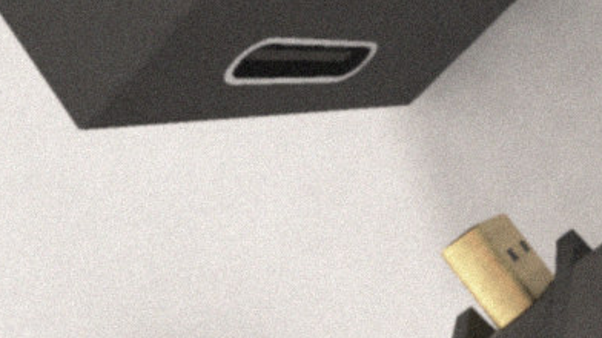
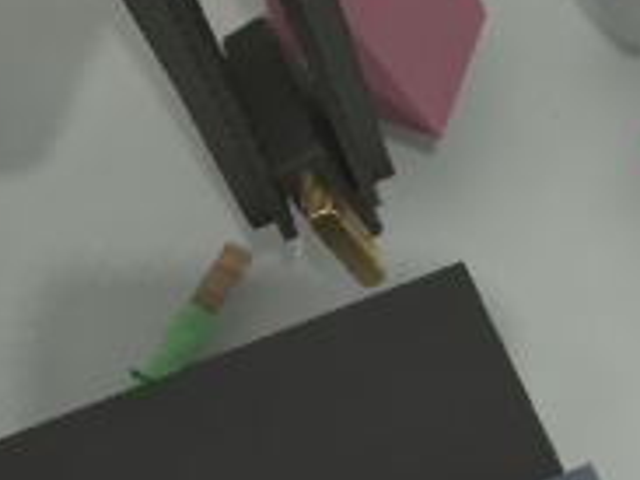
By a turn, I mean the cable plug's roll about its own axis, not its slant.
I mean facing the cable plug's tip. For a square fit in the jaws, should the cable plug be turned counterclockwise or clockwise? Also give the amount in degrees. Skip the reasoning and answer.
Clockwise, 11 deg
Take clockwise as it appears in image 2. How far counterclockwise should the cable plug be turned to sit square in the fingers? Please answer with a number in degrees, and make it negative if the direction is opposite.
-11
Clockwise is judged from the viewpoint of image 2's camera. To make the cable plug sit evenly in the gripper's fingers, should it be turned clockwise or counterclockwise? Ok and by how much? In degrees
Clockwise, 11 deg
